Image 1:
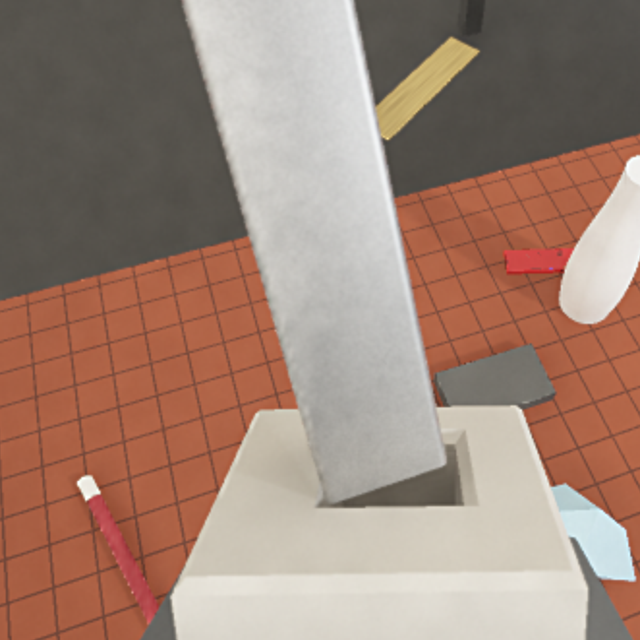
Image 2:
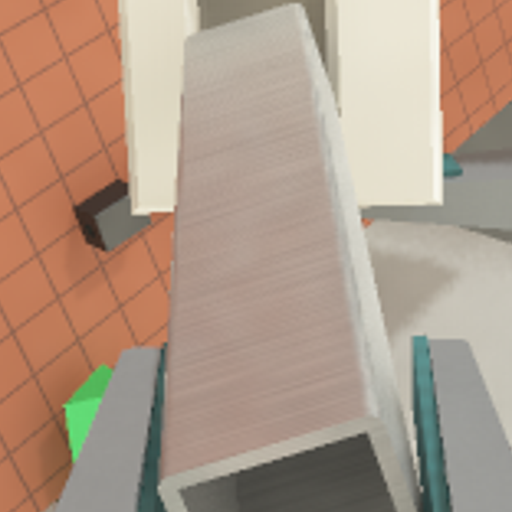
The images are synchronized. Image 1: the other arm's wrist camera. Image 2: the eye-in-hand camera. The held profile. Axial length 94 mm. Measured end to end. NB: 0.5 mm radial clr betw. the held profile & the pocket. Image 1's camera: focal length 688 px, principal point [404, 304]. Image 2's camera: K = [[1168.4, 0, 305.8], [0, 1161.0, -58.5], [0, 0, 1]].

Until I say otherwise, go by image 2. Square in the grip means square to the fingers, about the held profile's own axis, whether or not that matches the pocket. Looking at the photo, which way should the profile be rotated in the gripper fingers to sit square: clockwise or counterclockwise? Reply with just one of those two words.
clockwise
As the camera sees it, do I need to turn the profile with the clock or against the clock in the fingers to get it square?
with
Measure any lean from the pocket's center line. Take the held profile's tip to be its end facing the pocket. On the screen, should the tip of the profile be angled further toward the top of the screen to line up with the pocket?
No
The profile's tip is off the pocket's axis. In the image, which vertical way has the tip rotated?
Up
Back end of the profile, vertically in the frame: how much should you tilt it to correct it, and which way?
9.8°, up
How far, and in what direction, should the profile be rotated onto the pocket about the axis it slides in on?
15.6 degrees clockwise
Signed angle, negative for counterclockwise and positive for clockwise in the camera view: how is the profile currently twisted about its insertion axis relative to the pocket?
-15.6°
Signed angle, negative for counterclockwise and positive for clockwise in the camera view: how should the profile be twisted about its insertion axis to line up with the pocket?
15.6°
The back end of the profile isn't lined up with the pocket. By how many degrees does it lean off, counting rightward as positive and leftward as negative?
+4.9°
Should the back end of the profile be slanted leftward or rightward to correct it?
It should be slanted leftward.
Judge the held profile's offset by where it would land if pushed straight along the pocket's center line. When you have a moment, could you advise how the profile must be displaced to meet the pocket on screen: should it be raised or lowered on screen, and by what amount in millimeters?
Raised, 3.8 mm
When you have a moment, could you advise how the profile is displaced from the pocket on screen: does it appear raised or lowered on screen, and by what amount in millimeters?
Lowered, 3.8 mm
